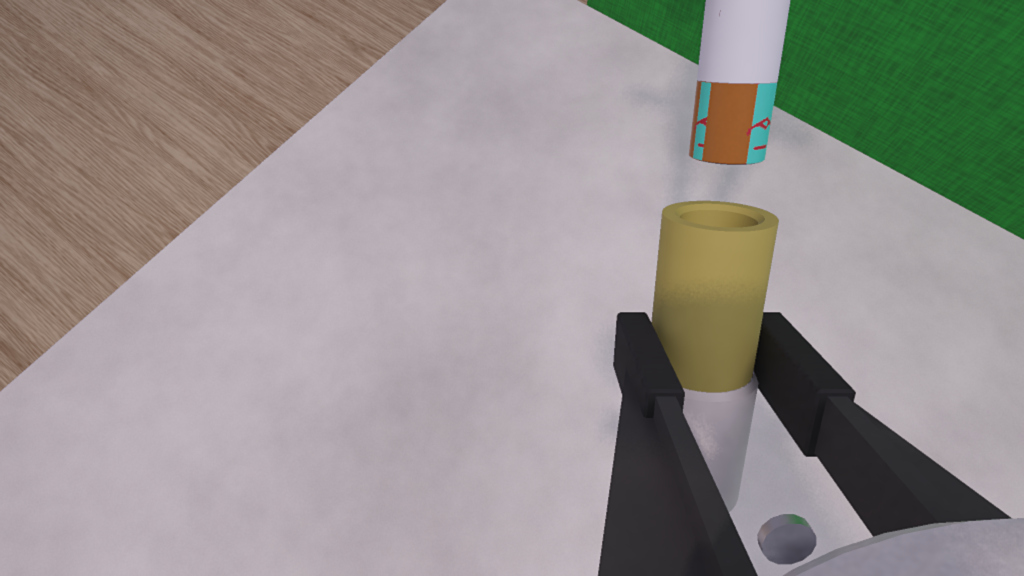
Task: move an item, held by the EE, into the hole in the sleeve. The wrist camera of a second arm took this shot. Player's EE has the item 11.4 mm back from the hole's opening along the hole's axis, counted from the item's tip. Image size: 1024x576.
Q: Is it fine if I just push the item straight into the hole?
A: Yes. It's lined up and straight, so push it straight in.
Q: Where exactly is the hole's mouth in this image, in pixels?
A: x=719, y=214
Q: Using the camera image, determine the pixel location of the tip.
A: x=725, y=158
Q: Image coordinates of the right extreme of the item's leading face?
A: x=764, y=160
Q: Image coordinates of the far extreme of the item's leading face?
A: x=726, y=152
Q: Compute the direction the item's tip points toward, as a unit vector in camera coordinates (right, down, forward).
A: [0.00, 0.92, 0.38]
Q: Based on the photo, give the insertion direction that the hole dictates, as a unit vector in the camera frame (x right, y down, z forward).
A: [0.00, 0.92, 0.39]
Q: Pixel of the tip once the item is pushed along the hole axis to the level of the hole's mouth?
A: x=718, y=214
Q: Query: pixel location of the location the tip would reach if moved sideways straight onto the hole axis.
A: x=726, y=158
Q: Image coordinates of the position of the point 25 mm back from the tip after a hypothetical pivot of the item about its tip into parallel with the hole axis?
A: x=744, y=20
